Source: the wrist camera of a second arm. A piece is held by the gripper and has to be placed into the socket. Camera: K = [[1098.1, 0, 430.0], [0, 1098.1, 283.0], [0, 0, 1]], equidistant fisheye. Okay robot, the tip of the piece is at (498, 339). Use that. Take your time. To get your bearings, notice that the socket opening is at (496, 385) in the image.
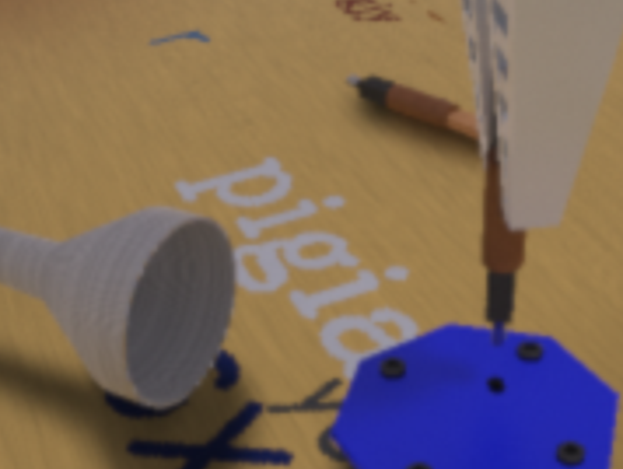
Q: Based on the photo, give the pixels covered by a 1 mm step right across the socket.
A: 5.2
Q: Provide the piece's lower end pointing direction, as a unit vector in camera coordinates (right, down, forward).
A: [-0.01, 0.81, 0.59]
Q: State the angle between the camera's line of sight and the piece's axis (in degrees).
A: 51 degrees
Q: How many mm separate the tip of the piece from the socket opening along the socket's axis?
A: 10.2 mm
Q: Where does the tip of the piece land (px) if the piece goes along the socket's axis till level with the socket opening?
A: (496, 379)
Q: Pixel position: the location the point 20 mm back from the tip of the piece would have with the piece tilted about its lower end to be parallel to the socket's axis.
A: (501, 251)
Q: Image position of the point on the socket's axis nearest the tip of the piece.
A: (498, 344)
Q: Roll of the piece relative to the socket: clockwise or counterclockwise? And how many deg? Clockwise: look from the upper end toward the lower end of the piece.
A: Can't tell exactly from this view: somewhere between 35 degrees clockwise and 21 degrees counterclockwise. I'd look again from closer, or from another side.
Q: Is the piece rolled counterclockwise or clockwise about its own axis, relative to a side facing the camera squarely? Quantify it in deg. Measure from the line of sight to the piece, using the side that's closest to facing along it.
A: Can't tell exactly from this view: probably between 48 degrees clockwise and 9 degrees counterclockwise. A closer look or another angle would help.
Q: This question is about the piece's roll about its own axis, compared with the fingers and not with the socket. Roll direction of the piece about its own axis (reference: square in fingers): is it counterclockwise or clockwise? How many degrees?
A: Hard to tell from this view: somewhere between 64 degrees clockwise and 7 degrees clockwise. I'd look again from closer, or from another side.
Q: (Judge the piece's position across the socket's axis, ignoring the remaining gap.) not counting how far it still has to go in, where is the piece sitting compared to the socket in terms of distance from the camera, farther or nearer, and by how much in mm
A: farther, 1.6 mm
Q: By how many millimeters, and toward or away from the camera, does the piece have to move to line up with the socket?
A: 1.6 mm toward the camera.
